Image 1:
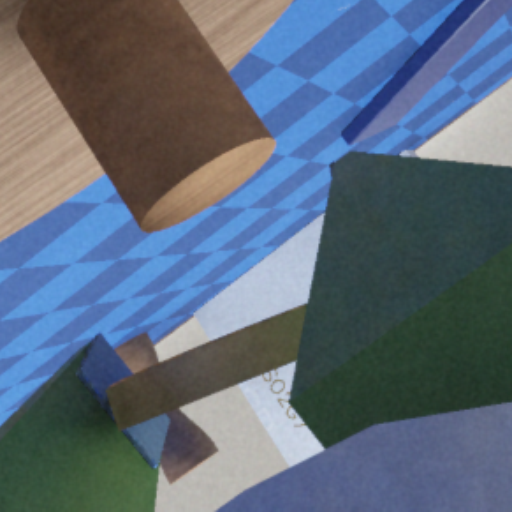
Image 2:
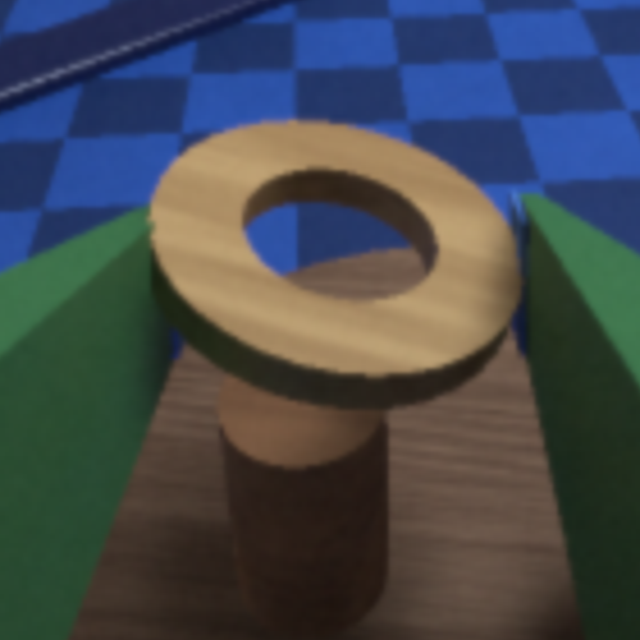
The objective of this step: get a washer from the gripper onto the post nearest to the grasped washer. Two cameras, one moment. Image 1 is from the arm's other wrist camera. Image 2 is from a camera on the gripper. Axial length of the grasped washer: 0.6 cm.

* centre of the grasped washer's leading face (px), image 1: (268, 325)
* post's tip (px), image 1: (209, 186)
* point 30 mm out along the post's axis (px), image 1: (329, 367)
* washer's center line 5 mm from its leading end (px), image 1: (280, 360)
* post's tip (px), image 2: (302, 397)
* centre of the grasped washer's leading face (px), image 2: (332, 265)
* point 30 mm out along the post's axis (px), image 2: (291, 218)
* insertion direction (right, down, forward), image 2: [0.00, 0.88, 0.48]
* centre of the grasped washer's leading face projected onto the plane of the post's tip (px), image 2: (337, 382)
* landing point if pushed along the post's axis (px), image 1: (190, 206)
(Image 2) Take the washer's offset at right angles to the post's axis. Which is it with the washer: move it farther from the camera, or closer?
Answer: Move it closer to the camera, 2 mm.
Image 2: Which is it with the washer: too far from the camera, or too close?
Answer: Too far from the camera, 2 mm.
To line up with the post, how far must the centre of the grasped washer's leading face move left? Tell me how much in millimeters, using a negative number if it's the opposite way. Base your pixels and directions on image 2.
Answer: 5
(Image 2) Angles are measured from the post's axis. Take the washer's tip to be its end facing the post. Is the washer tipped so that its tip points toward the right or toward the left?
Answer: Its tip points toward the left.
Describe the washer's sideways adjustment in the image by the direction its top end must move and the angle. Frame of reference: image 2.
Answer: Left, 13°
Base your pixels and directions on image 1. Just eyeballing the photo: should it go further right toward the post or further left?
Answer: It should go further right.
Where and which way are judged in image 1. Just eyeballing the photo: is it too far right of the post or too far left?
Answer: It's too far left.
